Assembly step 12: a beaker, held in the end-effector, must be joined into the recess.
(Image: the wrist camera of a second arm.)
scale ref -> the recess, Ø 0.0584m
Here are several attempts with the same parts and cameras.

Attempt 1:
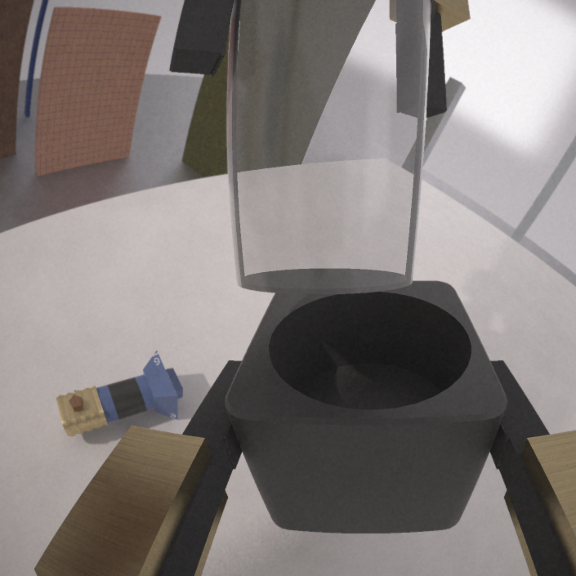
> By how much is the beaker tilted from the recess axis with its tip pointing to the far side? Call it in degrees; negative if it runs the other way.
-17
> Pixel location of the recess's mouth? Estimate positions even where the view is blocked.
[370, 336]
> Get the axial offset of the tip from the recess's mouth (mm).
18.1

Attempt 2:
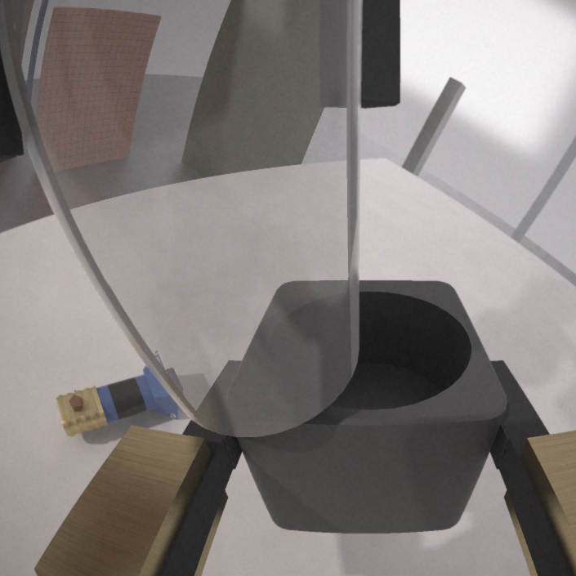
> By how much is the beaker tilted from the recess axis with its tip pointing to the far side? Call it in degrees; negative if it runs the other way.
9
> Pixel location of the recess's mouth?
[370, 336]
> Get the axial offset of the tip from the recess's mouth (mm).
8.2

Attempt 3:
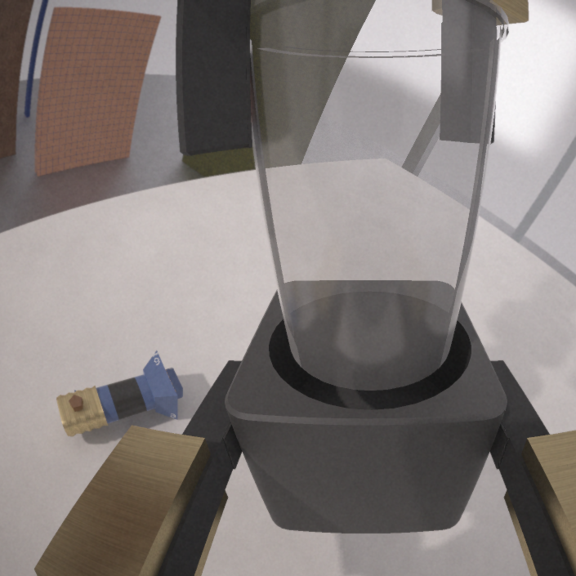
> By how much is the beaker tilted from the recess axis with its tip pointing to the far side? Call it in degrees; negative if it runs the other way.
0
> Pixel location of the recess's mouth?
[370, 336]
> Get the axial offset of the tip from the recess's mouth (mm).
0.2

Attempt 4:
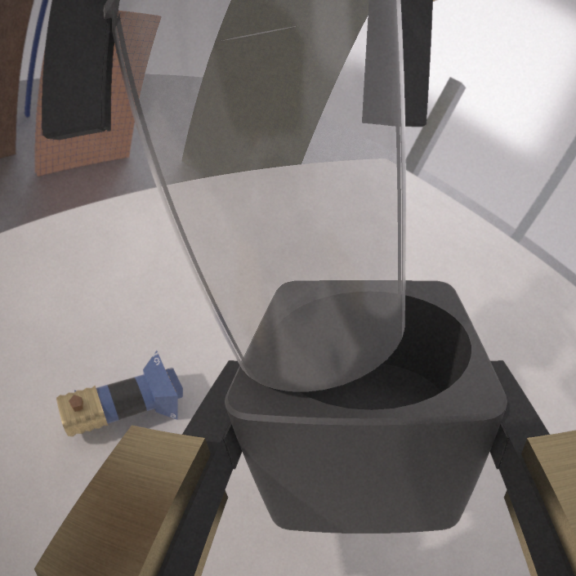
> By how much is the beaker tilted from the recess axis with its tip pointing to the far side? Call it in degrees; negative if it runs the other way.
4
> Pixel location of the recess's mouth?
[370, 336]
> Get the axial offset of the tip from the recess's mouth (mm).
6.5

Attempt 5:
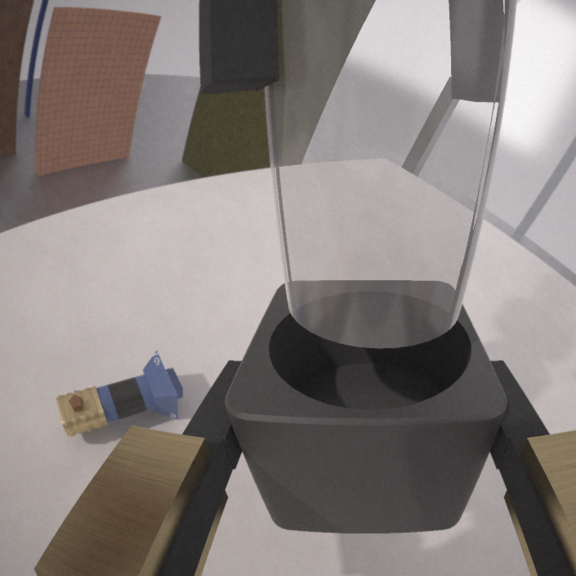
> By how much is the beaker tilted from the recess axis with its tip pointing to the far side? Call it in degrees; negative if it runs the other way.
0
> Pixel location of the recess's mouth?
[370, 336]
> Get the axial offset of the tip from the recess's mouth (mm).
12.7

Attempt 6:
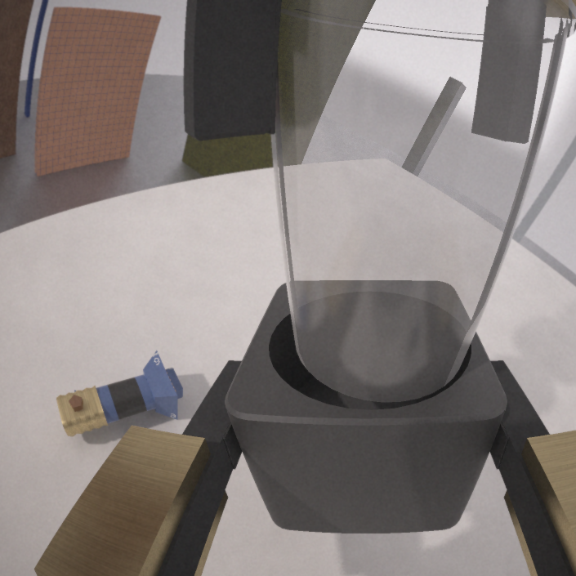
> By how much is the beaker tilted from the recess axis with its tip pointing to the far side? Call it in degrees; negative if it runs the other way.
5
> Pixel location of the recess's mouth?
[370, 336]
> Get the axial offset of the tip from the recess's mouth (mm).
2.9

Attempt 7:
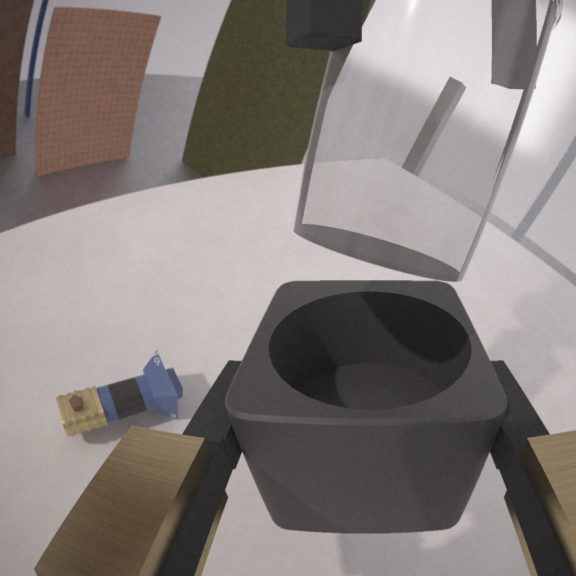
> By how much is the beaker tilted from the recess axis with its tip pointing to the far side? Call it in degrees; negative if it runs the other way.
-12
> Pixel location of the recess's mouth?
[370, 336]
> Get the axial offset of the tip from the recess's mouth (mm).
25.3

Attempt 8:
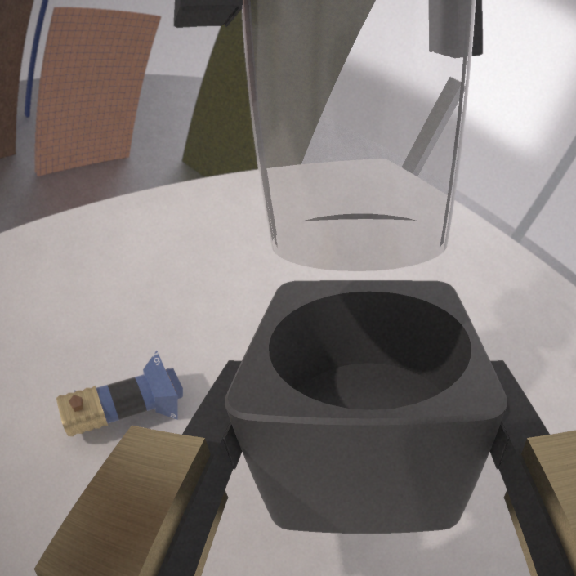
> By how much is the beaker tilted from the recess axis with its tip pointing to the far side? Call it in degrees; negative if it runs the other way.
0
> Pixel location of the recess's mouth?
[370, 336]
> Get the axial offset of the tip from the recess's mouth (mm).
28.5
